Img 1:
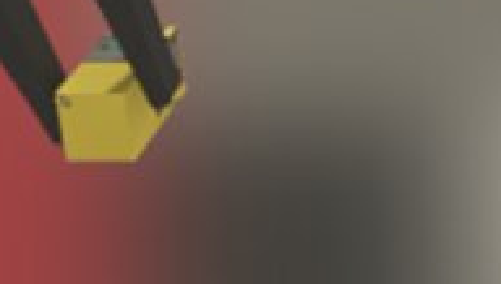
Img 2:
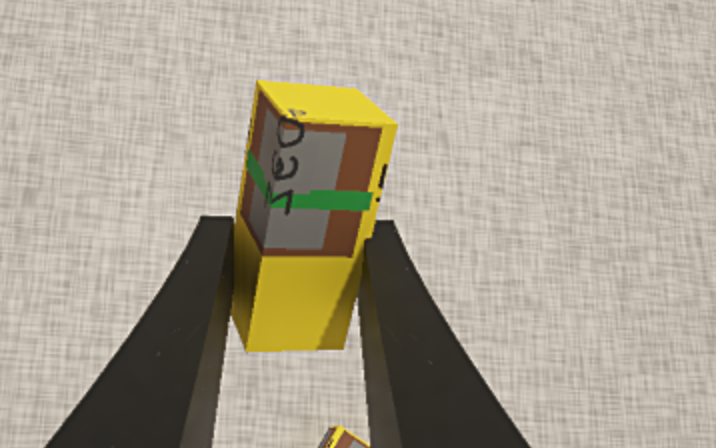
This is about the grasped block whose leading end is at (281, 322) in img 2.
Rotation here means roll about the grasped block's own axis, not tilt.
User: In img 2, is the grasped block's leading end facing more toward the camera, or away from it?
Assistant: away

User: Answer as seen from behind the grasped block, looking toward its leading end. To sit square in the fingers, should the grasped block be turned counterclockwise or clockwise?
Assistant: clockwise
